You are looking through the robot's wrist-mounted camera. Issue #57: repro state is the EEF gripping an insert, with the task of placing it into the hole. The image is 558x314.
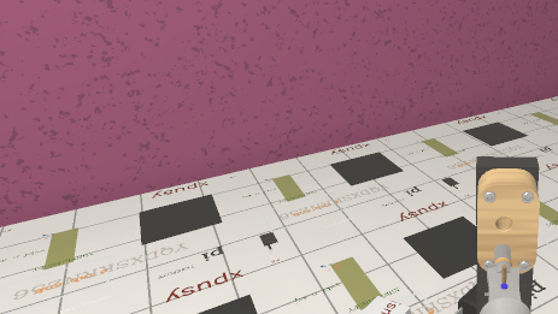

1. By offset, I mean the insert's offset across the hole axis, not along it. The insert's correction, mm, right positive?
1.4 mm
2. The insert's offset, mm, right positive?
-1.4 mm
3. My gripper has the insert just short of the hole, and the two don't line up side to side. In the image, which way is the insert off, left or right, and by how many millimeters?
Left, 1.4 mm
